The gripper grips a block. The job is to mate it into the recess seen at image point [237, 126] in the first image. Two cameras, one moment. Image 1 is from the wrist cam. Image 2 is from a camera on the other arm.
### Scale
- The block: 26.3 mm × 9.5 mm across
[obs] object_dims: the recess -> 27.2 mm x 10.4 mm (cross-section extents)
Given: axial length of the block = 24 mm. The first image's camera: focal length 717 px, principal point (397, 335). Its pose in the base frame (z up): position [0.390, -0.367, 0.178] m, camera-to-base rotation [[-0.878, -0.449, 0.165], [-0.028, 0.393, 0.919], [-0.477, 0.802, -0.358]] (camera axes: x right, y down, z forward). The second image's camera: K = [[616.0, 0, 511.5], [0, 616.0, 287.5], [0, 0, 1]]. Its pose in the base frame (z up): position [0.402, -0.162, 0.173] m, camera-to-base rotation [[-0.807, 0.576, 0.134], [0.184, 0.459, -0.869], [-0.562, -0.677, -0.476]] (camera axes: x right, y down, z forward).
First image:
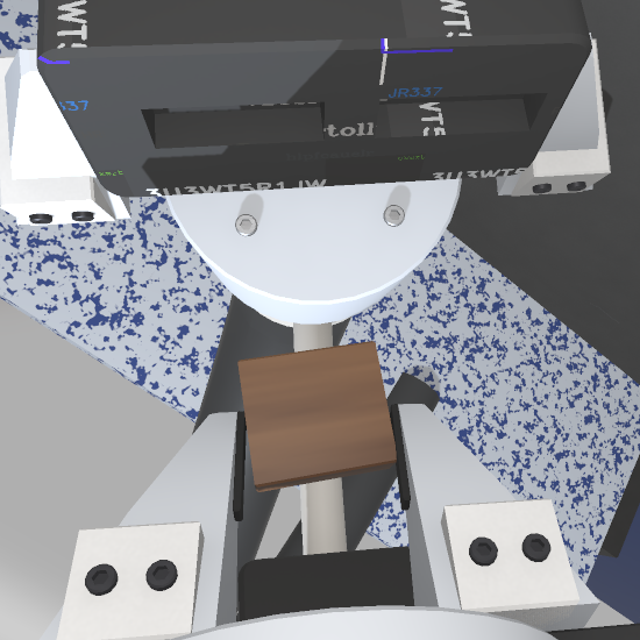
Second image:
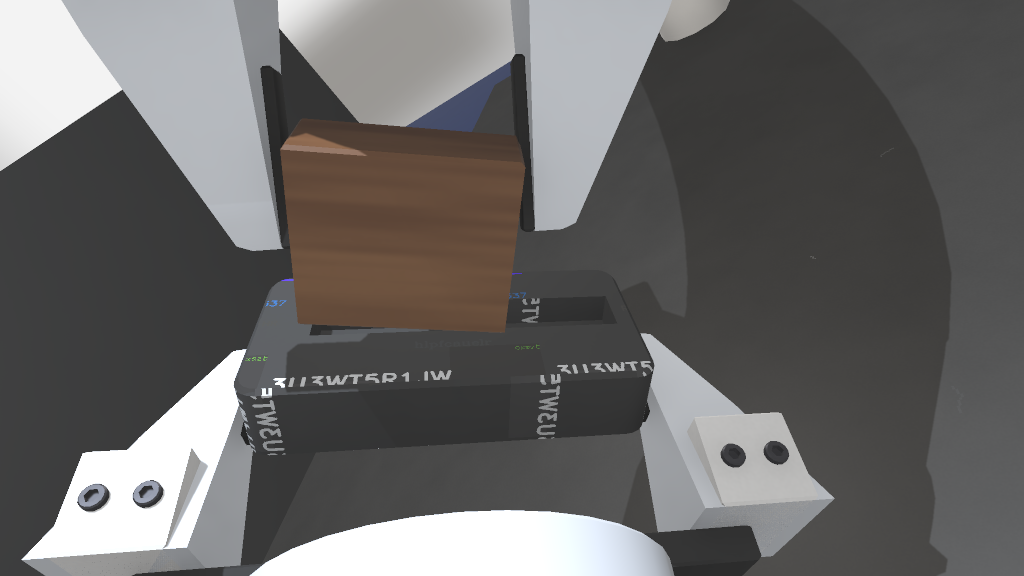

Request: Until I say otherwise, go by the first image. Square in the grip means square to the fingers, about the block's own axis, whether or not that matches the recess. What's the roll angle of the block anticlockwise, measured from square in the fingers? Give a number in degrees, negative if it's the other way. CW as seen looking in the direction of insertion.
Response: -3
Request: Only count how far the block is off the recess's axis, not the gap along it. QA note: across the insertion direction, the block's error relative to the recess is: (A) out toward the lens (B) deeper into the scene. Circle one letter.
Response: B
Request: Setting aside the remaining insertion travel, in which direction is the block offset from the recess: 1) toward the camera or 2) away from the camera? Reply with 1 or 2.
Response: 2
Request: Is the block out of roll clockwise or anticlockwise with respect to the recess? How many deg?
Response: Clockwise, 3°
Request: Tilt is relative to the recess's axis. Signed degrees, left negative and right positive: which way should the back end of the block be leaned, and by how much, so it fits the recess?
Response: -4°
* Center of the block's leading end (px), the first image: (306, 356)
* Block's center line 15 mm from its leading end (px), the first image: (319, 431)
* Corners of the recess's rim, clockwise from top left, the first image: (140, 109), (324, 101), (323, 140), (155, 148)
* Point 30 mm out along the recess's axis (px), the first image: (250, 303)
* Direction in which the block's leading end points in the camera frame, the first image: [-0.19, -0.94, 0.28]
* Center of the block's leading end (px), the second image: (406, 309)
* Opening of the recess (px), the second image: (380, 317)
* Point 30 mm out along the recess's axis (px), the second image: (367, 183)
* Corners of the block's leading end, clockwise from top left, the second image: (315, 286), (497, 296), (500, 332), (302, 324)
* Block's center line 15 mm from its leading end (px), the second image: (407, 209)
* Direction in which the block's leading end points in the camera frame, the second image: [-0.11, 0.83, 0.54]
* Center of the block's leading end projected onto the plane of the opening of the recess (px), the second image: (415, 451)
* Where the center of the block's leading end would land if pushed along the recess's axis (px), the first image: (294, 229)
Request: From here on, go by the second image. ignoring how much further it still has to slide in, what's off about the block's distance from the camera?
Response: it's too close
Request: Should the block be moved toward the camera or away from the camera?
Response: away from the camera
